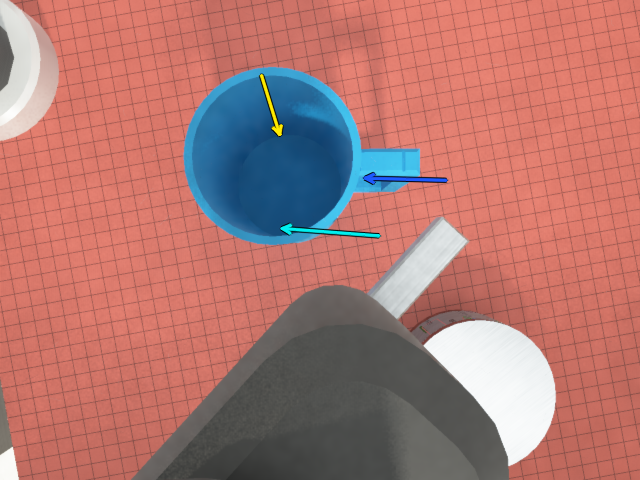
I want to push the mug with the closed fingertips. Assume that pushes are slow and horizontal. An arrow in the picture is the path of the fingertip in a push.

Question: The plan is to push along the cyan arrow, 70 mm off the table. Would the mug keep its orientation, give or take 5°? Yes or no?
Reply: No
